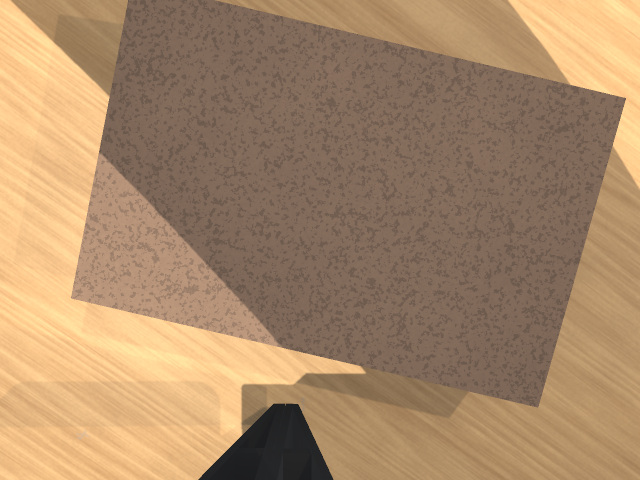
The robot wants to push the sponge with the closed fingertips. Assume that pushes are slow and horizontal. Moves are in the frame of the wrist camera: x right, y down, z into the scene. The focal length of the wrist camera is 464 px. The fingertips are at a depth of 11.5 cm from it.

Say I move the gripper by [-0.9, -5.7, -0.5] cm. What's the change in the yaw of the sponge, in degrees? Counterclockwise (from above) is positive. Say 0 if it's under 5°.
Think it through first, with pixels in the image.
The push goes from [285, 423] to [248, 190].
In the image, it goes mostly up.
The center of mass is at [339, 200].
The push's line passes left of the center of mass.
Pushing up, left of the center of mass, turns it clockwise.
Answer: -29
